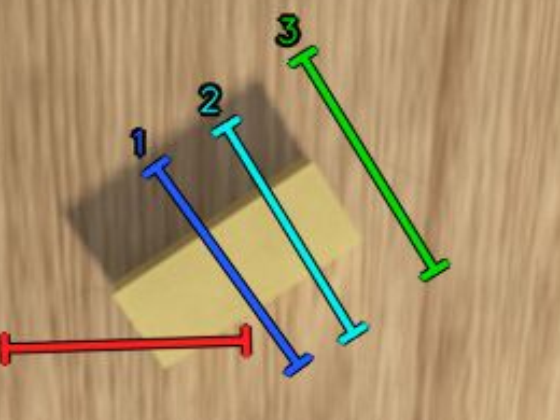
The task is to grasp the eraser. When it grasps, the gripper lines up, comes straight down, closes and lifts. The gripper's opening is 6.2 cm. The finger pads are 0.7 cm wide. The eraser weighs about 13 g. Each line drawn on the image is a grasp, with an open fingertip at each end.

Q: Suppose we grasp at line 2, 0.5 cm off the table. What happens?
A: It's held firmly, and lifts cleanly.
